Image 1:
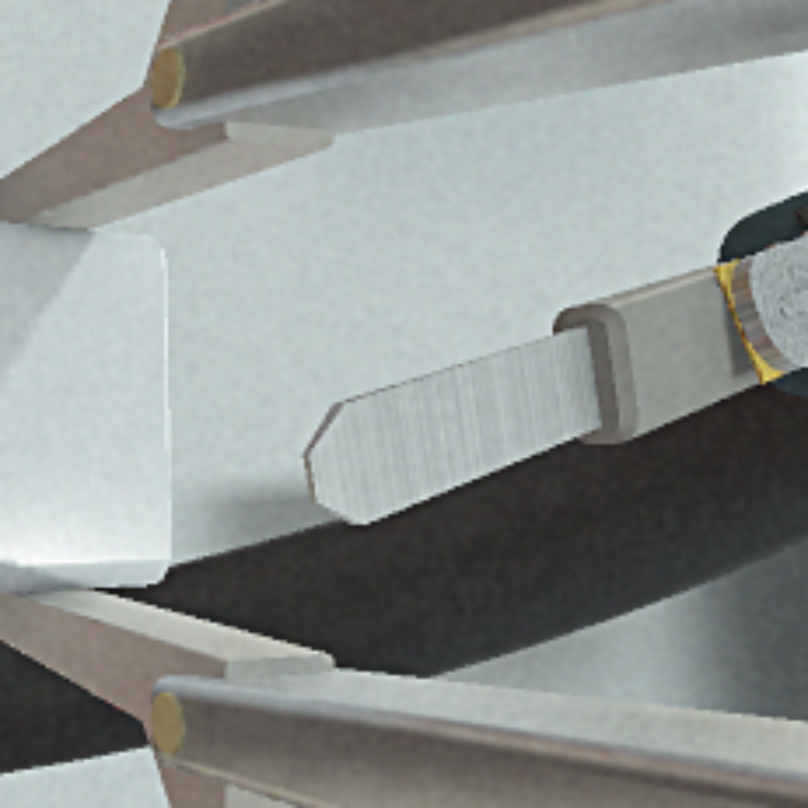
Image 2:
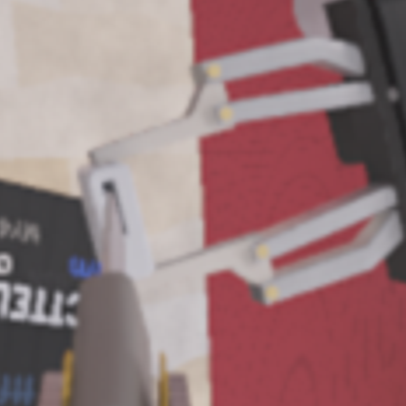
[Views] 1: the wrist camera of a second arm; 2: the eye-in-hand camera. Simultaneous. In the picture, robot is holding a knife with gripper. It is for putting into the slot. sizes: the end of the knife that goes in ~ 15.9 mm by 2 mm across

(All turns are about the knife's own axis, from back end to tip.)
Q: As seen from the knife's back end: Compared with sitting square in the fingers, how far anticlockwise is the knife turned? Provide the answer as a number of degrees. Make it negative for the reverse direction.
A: 14

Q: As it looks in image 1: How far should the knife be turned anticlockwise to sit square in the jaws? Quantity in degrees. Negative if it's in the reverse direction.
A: 14

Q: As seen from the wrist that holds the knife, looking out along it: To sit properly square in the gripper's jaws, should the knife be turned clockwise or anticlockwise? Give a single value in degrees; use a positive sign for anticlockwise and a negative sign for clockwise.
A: -14
